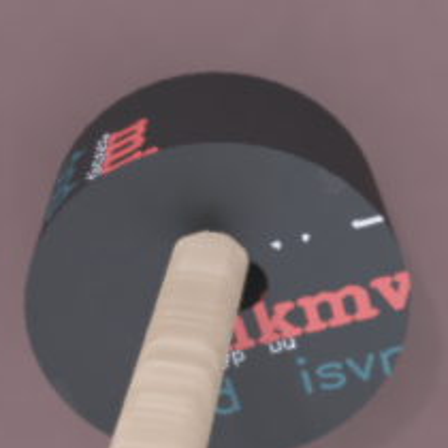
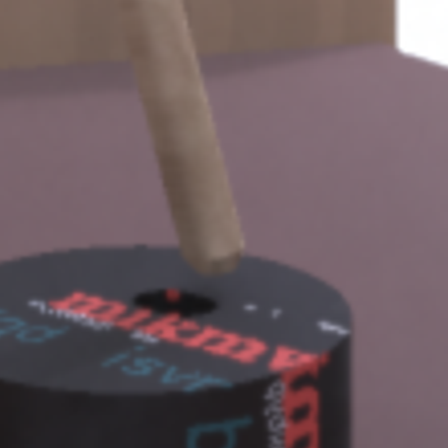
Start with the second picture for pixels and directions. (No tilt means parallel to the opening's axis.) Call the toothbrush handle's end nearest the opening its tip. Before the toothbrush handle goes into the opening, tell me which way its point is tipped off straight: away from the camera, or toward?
Toward

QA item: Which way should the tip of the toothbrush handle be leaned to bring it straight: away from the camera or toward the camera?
The tip should be leaned 3° away from the camera.

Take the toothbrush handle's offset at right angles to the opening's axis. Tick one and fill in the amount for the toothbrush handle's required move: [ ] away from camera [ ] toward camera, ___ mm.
Toward camera, 10 mm

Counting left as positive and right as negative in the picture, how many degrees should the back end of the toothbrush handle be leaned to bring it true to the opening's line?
-13°

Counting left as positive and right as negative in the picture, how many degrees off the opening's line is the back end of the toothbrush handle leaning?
13°

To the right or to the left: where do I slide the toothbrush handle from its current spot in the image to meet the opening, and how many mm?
To the left, 9 mm

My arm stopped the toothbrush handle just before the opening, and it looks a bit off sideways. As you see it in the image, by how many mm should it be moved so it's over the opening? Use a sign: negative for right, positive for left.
+9 mm
